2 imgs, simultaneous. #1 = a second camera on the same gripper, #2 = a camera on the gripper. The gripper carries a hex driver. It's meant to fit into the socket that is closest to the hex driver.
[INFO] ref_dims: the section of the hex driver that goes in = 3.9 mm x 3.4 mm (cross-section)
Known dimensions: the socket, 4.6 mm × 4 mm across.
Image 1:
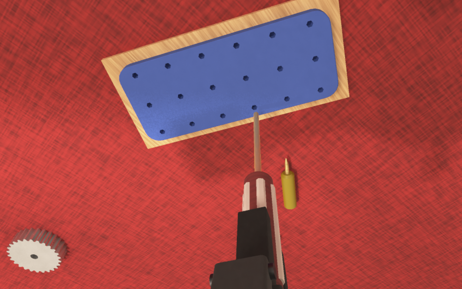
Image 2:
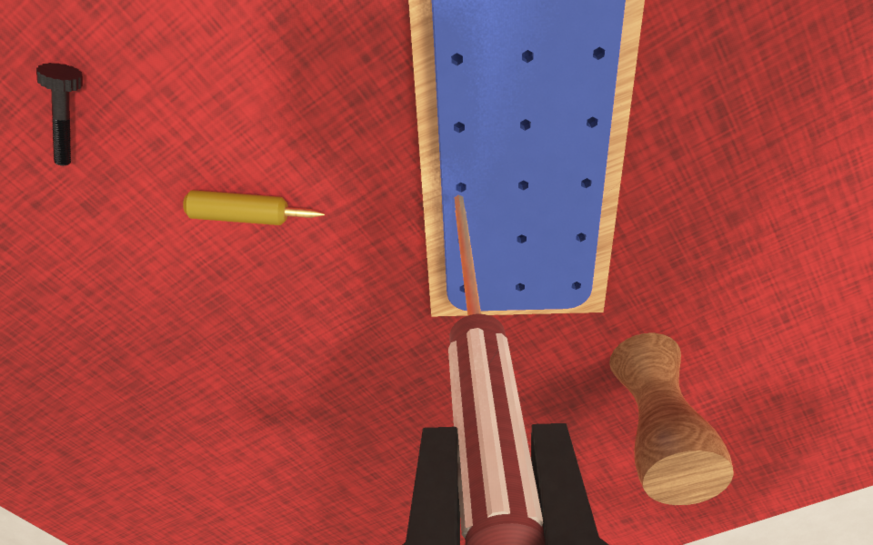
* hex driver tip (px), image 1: (256, 113)
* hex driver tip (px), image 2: (458, 198)
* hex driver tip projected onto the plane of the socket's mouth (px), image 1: (255, 108)
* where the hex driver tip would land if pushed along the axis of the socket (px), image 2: (458, 188)
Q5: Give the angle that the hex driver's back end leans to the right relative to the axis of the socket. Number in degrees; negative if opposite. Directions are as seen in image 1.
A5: -2
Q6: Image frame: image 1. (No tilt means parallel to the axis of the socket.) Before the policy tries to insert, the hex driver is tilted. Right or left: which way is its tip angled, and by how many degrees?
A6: Right, 2 degrees
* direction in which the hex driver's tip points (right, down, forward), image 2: [-0.04, -0.55, 0.84]
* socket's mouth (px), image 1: (254, 107)
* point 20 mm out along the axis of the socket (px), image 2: (461, 212)
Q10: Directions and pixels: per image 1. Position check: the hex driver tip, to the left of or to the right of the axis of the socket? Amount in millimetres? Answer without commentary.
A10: right, 1 mm
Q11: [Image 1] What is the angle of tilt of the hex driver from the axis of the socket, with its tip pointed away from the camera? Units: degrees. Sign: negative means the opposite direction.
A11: +3
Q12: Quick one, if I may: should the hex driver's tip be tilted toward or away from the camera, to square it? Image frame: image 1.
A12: Toward
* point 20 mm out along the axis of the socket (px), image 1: (256, 120)
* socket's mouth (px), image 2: (461, 187)
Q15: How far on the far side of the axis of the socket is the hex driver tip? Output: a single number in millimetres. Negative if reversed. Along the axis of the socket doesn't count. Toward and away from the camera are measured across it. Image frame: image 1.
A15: +1
